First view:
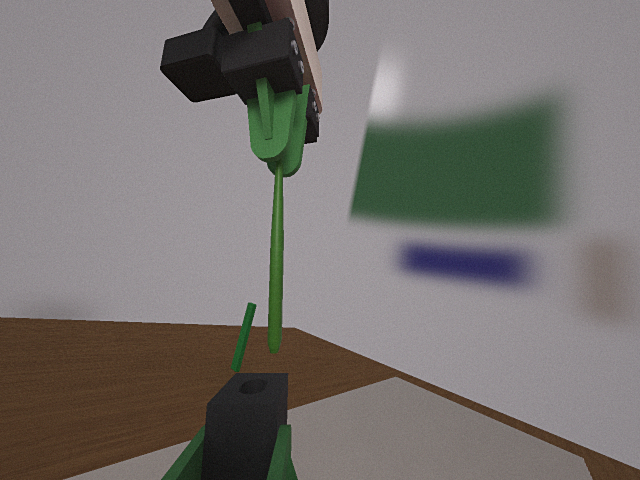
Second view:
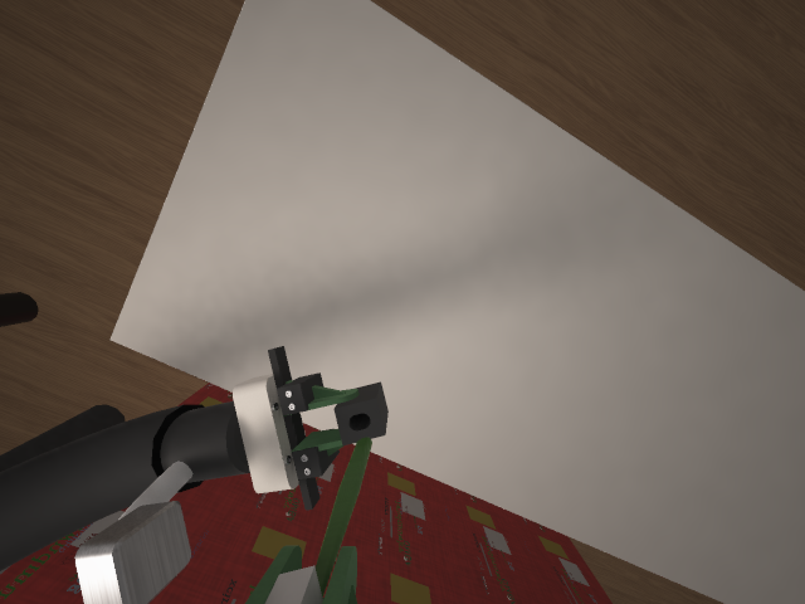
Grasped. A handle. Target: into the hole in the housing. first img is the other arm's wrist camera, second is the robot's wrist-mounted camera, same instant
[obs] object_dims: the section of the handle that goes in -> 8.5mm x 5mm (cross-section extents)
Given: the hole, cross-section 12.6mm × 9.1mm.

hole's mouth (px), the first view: [253, 386]
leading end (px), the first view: [274, 351]
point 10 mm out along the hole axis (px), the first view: [255, 356]
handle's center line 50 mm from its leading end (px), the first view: [277, 225]
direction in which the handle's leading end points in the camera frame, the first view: [0.00, 0.99, -0.17]
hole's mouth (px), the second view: [359, 422]
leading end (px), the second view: [365, 440]
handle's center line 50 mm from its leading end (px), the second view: [345, 501]
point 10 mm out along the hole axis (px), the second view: [356, 429]
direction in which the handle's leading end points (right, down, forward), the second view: [0.02, 0.03, 1.00]
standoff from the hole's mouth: 10.8 mm
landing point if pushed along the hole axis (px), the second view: [367, 431]
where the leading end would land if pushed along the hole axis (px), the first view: [273, 382]
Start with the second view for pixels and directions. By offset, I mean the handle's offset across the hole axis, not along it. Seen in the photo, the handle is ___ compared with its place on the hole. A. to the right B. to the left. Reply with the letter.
A
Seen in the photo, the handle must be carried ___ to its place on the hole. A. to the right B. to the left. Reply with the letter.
B
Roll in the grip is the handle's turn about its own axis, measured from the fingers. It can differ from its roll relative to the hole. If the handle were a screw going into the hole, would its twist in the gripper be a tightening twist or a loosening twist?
It would be a loosening twist of 14 degrees.
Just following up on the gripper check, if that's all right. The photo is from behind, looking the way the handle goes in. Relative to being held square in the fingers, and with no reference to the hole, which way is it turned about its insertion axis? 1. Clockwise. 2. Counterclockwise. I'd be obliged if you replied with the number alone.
2
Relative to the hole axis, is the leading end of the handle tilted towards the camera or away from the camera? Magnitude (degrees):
0°
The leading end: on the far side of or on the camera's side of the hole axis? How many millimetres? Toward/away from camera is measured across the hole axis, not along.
far side, 3.9 mm
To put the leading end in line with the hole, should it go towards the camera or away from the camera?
towards
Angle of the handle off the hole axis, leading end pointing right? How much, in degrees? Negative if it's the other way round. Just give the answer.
1
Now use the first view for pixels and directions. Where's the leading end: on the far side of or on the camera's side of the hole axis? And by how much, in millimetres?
far side, 1.7 mm
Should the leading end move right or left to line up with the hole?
left
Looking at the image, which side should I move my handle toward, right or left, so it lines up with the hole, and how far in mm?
Left, 7.1 mm
